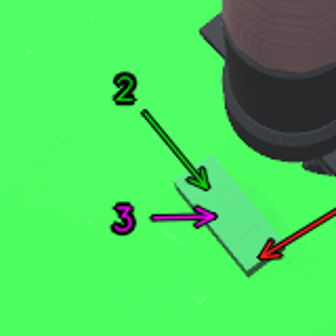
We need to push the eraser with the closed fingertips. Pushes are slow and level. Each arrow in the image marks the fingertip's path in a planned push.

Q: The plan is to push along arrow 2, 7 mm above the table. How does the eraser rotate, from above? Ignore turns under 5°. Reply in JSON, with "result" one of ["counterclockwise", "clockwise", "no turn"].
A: {"result": "no turn"}

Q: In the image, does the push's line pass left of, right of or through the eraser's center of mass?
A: Through it

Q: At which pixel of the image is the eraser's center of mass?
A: (229, 215)

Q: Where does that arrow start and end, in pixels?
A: From (144, 112) to (206, 187)
